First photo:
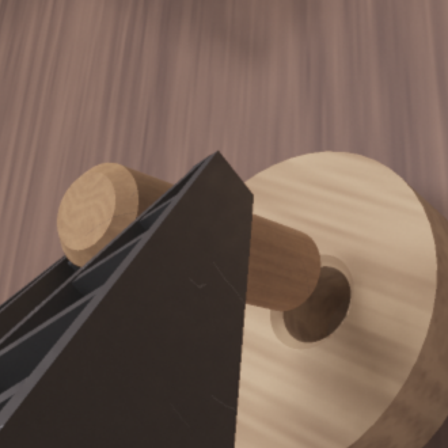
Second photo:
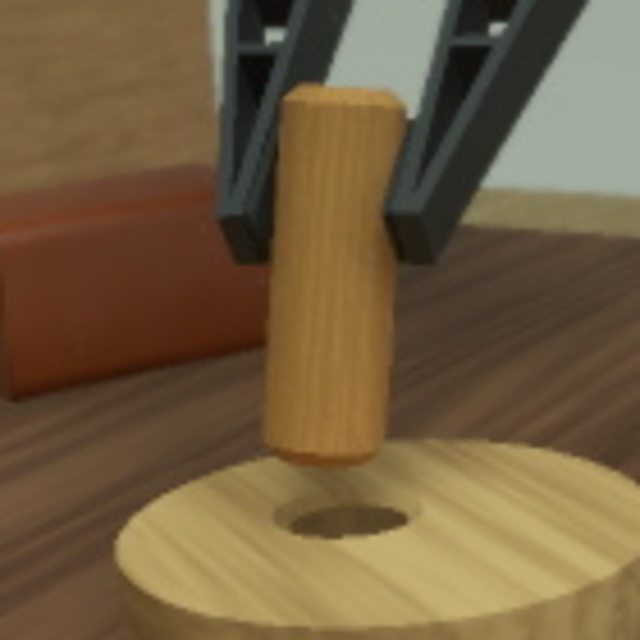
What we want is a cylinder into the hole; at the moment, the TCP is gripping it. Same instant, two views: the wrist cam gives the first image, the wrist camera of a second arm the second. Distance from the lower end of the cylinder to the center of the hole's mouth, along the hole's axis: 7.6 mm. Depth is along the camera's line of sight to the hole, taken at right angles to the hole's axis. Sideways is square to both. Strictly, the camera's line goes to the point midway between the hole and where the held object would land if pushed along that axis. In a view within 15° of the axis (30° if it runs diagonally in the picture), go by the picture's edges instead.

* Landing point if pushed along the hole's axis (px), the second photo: [326, 517]
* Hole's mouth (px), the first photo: [311, 300]
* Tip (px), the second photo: [322, 459]
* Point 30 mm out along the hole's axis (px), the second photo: [331, 276]
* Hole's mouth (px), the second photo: [347, 512]
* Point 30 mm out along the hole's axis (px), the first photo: [202, 239]
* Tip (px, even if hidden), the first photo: [293, 272]
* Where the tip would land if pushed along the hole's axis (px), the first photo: [317, 286]
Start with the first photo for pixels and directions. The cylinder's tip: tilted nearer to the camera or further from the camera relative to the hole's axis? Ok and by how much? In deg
5° further
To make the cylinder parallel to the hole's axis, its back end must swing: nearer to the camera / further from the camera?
Further
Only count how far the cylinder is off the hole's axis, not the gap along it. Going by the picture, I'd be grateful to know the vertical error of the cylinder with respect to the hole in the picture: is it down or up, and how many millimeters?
Up, 2.9 mm
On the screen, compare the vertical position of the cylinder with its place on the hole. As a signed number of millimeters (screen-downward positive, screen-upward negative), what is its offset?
-2.9 mm
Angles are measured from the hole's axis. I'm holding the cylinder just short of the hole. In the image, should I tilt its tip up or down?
Down
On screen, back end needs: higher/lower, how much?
Higher, 9°
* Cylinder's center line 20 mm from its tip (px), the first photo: [216, 249]
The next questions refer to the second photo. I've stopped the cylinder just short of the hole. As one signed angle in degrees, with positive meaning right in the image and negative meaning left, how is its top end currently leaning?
7°
